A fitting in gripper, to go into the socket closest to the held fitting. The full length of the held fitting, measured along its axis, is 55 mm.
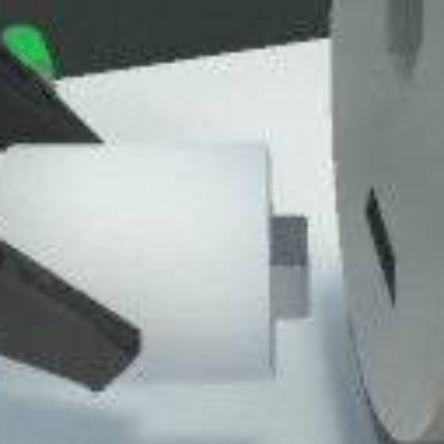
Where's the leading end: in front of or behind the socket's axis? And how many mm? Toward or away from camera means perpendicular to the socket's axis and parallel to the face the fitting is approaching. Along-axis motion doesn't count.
Can't tell exactly from this view: somewhere between 2.0 mm in front and 14.0 mm behind. I'd look again from closer, or from another side.

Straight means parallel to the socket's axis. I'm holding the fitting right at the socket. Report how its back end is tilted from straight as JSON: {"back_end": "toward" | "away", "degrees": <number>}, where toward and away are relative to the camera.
{"back_end": "away", "degrees": 7}

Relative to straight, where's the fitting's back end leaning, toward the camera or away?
It's leaning away from the camera.

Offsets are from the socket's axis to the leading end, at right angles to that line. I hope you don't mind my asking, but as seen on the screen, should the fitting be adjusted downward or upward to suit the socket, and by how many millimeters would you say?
Upward, 3.3 mm

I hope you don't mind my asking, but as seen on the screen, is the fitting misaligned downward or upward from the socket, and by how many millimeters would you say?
Downward, 3.3 mm

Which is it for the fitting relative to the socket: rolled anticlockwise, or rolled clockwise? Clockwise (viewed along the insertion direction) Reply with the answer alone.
anticlockwise

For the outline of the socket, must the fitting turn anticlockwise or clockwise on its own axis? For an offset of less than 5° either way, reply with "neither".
clockwise

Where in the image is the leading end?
[308, 260]

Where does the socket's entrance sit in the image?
[381, 240]

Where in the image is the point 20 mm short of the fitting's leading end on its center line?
[202, 262]

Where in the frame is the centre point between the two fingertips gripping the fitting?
[120, 271]

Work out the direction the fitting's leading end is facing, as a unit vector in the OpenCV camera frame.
[1.00, -0.02, 0.05]

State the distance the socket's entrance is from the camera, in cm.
26.1 cm

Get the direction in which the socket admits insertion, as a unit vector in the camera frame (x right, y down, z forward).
[0.99, -0.03, 0.17]

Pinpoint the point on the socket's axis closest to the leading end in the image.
[308, 242]

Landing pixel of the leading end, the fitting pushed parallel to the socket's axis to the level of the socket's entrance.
[379, 257]

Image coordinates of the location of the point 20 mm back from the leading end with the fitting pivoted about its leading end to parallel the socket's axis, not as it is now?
[202, 263]

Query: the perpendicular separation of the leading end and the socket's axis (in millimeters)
3.9
